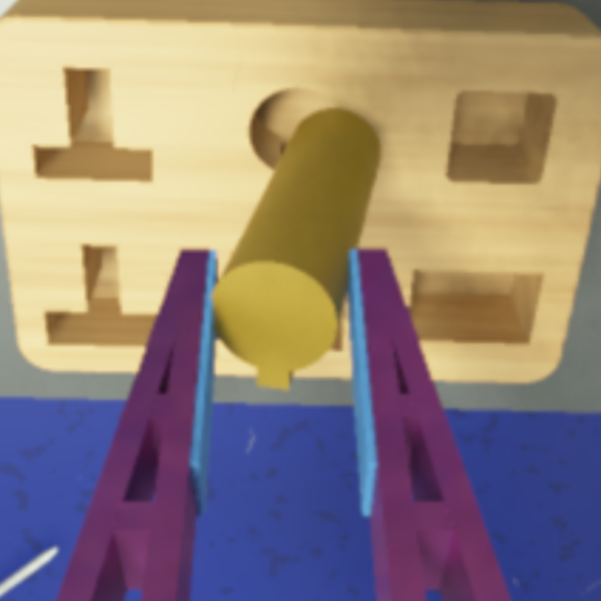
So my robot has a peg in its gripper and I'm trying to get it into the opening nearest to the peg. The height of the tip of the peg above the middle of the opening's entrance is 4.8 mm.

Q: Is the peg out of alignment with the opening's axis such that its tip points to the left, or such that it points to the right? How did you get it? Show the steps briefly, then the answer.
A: Tip at [335, 151]
50 mm back along its center line: [280, 297]
If it were straight, that would be at [355, 306]
The difference has a component of 74.0 px to the left
At about 7.57 px/mm, that's 74.0 / 7.57 = 9.8 mm
Its tail end leans asin(9.8 / 50) = 11° that way, so its tip points to the right
Answer: Right
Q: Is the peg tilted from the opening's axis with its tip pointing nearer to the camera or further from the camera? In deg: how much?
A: 2° further
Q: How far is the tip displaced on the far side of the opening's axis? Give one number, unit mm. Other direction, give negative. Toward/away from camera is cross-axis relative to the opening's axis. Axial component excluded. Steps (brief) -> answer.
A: Tip at [335, 151], opening at [296, 132]
Gap along the axis ≈ 4.8 mm
Pushed straight in, it lands at [334, 140]
Its miss has a component of 11.2 px further from the camera
Scale that way ≈ 4.96 px/mm
Offset = 11.2 / 4.96 = 2.3 mm
Answer: +2.3
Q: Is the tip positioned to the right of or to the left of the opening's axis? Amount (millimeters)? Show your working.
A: Tip at [335, 151], opening at [296, 132]
Gap along the axis ≈ 4.8 mm
Pushed straight in, it lands at [334, 140]
Its miss has a component of 37.3 px to the right
Scale that way ≈ 5.39 px/mm
Offset = 37.3 / 5.39 = 6.9 mm
Answer: 6.9 mm right
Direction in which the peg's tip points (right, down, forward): [0.20, -0.45, 0.87]
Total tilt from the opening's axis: 11°
